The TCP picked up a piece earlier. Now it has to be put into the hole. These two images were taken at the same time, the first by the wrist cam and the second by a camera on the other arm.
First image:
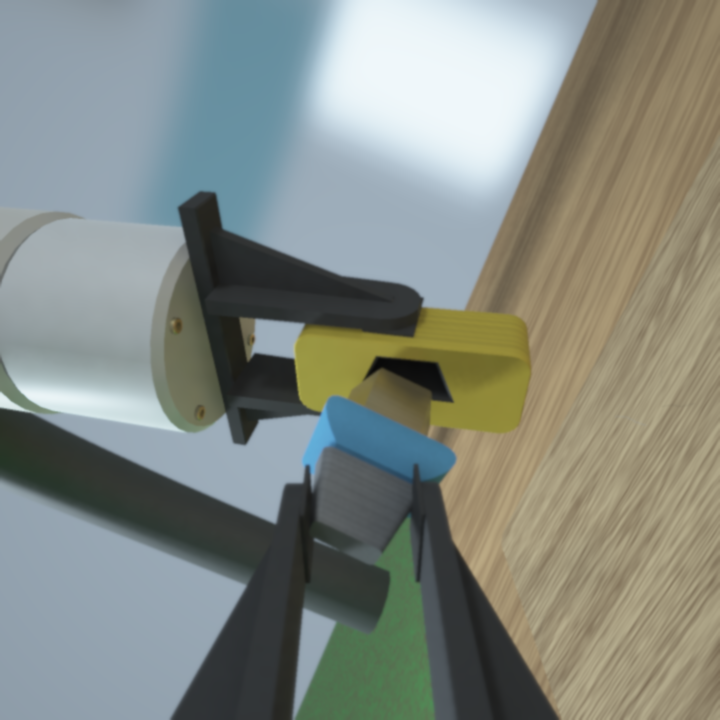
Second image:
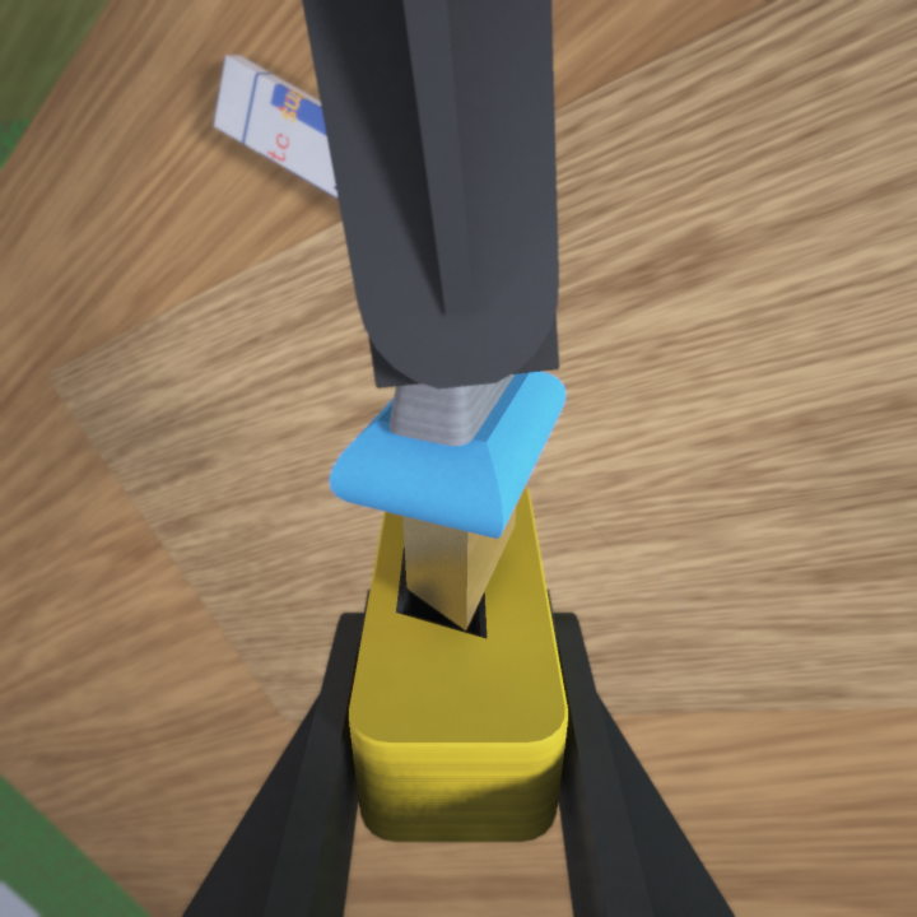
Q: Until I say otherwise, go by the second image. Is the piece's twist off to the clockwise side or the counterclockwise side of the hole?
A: clockwise
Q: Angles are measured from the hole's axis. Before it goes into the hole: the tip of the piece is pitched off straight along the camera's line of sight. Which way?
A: Away from the lens
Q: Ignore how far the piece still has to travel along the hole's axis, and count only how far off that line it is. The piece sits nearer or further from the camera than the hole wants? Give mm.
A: Nearer, 1.5 mm.
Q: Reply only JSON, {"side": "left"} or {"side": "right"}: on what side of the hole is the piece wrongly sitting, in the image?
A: {"side": "right"}
